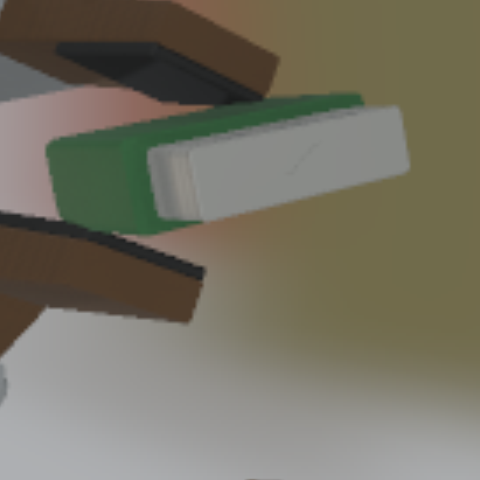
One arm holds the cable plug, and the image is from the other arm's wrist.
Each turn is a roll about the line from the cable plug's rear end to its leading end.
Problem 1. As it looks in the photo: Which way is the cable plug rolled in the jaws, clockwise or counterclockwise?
counterclockwise
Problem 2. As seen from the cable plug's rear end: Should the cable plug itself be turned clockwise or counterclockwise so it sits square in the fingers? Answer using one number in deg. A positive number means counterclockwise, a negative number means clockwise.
32
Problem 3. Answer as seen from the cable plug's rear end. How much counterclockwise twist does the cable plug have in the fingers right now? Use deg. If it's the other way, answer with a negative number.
-32
